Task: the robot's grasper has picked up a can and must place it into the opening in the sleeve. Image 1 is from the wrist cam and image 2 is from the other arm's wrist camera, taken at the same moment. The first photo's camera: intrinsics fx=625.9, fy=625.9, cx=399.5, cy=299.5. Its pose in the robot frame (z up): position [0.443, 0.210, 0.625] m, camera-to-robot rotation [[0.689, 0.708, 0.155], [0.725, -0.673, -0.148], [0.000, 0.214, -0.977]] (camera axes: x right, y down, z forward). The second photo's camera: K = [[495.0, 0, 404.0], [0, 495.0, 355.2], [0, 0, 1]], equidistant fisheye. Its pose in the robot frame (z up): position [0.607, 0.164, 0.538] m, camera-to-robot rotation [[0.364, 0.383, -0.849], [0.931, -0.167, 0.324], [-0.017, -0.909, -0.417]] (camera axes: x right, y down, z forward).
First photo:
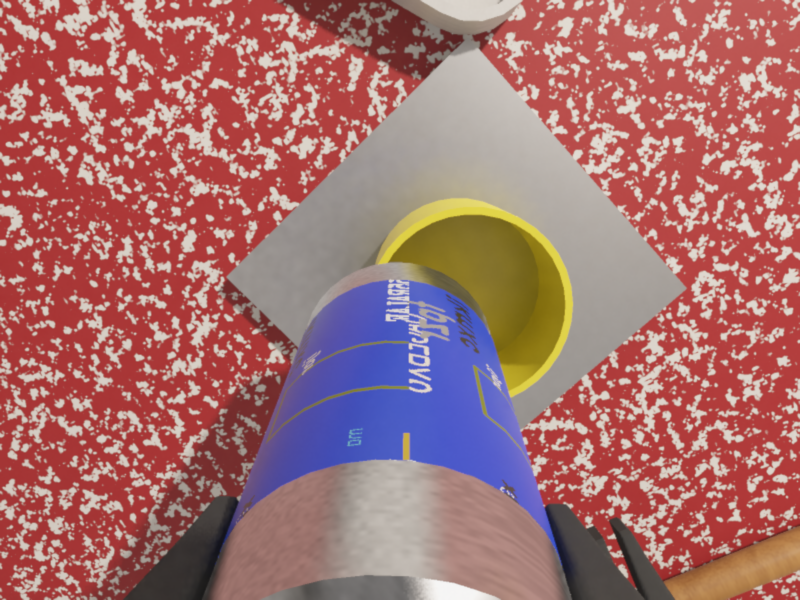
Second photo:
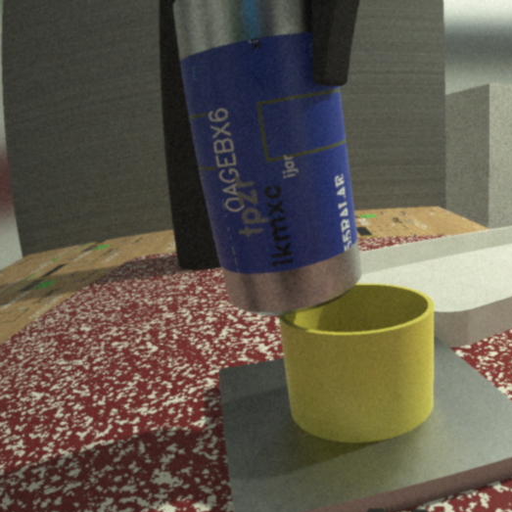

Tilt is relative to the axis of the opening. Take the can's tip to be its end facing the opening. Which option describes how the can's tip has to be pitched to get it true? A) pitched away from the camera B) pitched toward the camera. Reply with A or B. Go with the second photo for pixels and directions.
B
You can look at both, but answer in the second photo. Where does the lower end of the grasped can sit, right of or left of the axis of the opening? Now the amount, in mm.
16.9 mm left
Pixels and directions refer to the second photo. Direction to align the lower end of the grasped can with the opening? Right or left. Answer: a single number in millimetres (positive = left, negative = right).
-16.9
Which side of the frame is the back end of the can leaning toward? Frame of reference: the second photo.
Left
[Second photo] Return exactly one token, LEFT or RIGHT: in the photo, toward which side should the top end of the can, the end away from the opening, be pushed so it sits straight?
RIGHT
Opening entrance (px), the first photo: (469, 310)
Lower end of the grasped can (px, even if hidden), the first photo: (397, 347)
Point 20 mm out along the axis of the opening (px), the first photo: (481, 334)
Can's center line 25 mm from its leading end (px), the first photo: (395, 408)
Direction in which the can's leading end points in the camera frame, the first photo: [0.01, -0.35, 0.94]
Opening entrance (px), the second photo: (355, 305)
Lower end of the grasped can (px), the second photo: (295, 287)
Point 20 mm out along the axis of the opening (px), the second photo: (352, 236)
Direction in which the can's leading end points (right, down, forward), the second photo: [0.08, 0.84, 0.53]
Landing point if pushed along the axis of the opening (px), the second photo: (297, 307)
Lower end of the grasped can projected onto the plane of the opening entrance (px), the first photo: (398, 339)
